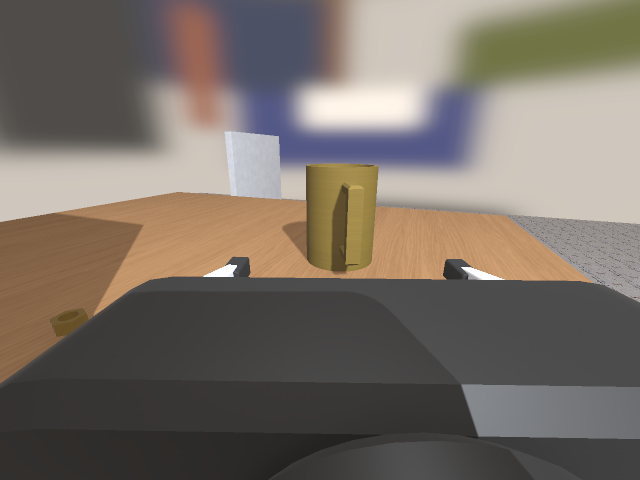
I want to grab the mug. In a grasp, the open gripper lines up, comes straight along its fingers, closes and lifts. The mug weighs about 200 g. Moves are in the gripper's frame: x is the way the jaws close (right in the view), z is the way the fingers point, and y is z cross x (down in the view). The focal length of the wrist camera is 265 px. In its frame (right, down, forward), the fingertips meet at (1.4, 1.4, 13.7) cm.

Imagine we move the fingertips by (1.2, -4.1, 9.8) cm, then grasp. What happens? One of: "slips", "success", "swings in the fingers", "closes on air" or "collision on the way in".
closes on air

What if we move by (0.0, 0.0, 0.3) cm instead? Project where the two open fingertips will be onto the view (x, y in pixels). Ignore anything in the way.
(251, 263) and (441, 265)

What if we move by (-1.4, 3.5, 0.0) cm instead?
(229, 322) and (408, 324)

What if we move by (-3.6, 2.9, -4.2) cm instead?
(138, 373) and (386, 377)

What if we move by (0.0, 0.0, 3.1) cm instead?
(262, 245) and (422, 247)

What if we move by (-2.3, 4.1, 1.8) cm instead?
(226, 312) and (384, 314)

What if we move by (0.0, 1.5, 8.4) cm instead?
(277, 240) and (397, 241)
